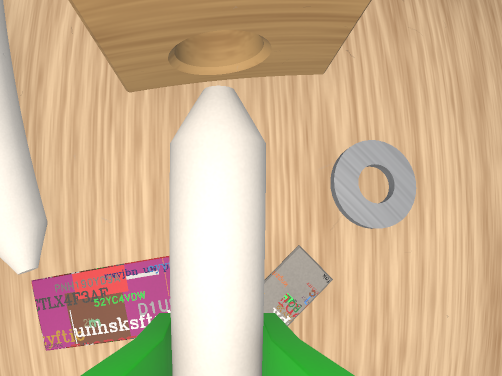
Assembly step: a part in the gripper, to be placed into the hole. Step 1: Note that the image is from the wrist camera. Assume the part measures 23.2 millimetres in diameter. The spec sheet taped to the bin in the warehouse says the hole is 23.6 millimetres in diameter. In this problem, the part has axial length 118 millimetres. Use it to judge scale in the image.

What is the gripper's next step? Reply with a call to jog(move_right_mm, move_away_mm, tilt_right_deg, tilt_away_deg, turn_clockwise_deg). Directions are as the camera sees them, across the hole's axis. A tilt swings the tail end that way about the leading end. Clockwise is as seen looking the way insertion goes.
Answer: jog(1.3, 4.0, 7, -3, 0)
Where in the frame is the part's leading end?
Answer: [219, 90]
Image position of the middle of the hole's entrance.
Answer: [220, 54]
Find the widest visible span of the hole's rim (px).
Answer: 90 px
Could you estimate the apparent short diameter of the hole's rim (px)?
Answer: 38 px
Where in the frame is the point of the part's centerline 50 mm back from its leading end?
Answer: [217, 291]
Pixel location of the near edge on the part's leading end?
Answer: [218, 85]
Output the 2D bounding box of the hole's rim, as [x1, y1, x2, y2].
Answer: [175, 33, 264, 72]
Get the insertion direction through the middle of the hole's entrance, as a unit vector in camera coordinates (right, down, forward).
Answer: [-0.11, -0.99, -0.11]
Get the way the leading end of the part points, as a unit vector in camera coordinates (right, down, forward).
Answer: [0.01, -0.99, -0.17]
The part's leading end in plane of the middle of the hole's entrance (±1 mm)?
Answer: No
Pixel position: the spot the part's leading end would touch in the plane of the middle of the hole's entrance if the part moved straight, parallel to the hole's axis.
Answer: [214, 48]
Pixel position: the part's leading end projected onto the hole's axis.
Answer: [224, 95]
